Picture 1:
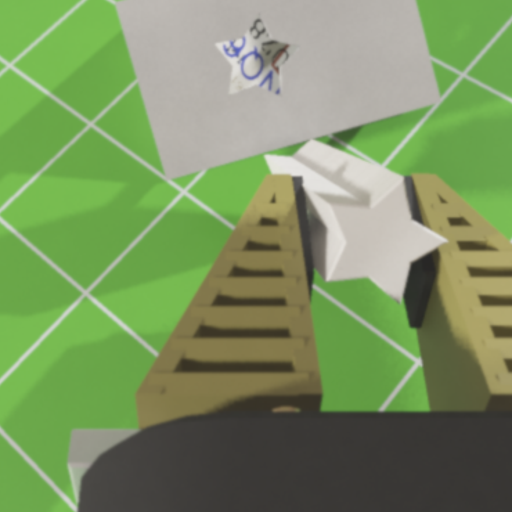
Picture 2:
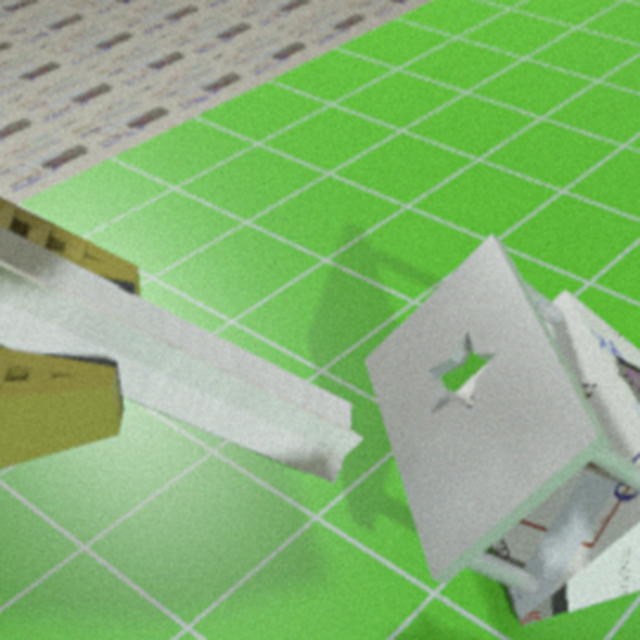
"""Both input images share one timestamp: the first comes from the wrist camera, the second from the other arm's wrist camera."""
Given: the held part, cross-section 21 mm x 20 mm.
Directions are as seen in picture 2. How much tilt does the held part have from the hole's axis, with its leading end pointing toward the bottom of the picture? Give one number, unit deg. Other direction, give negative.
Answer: -1
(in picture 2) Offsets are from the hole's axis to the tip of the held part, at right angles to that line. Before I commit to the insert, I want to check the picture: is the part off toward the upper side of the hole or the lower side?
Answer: It's off toward the lower side in the picture.
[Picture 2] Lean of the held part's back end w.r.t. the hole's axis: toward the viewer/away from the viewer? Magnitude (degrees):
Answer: 1° toward
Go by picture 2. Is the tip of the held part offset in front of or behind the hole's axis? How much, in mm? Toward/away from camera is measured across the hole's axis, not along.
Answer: 15 mm behind
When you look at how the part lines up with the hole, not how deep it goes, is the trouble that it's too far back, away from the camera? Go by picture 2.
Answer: Yes
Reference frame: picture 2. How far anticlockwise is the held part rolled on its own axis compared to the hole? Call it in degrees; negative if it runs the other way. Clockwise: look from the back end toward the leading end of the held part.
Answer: -16
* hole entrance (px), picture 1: [257, 59]
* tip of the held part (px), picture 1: [297, 179]
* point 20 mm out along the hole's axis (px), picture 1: [263, 56]
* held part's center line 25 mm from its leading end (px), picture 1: [314, 191]
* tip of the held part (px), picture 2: [335, 445]
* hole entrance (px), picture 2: [458, 375]
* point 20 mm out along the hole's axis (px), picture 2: [398, 337]
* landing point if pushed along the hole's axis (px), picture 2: [369, 462]
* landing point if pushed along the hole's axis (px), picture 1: [292, 174]
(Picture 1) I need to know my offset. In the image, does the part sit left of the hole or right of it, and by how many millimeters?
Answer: Right of it, 10 mm
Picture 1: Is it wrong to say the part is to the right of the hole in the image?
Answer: No
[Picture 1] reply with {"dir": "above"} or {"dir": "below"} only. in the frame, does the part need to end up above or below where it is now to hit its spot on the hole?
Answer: {"dir": "above"}
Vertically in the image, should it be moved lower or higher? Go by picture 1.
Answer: Higher
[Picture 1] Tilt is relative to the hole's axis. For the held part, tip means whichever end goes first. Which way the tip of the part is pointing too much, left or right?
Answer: It points too much to the left.
